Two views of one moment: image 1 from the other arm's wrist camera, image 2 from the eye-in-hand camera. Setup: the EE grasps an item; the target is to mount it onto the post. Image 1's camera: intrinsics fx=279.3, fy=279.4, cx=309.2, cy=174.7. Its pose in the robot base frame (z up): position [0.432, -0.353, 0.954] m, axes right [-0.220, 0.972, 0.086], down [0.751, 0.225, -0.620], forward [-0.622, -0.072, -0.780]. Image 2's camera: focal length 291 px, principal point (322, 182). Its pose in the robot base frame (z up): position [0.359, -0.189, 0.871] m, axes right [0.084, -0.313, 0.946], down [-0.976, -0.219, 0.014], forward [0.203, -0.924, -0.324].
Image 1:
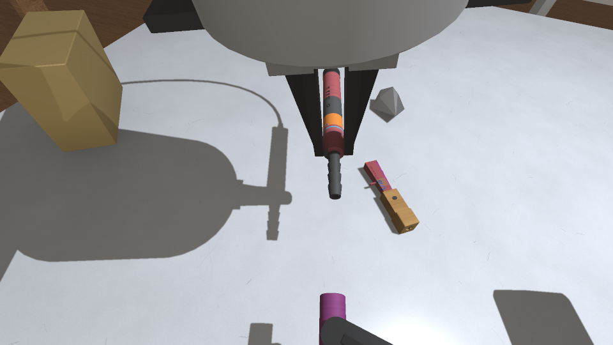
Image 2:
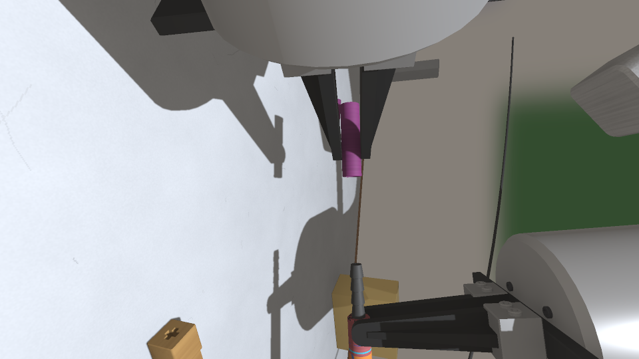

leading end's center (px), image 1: (332, 295)
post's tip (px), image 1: (335, 196)
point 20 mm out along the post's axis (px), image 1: (336, 233)
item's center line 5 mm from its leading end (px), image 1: (332, 308)
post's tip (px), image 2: (356, 264)
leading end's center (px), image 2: (352, 176)
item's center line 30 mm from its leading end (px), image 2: (350, 122)
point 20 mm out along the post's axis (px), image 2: (354, 226)
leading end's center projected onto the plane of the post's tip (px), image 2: (356, 263)
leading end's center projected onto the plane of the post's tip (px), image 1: (330, 197)

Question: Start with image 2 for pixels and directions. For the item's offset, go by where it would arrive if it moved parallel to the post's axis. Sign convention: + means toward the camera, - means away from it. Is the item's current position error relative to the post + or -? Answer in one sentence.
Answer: The error is -.

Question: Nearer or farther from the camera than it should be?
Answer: farther

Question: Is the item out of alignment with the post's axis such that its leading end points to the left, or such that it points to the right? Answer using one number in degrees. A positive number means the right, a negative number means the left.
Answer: -1
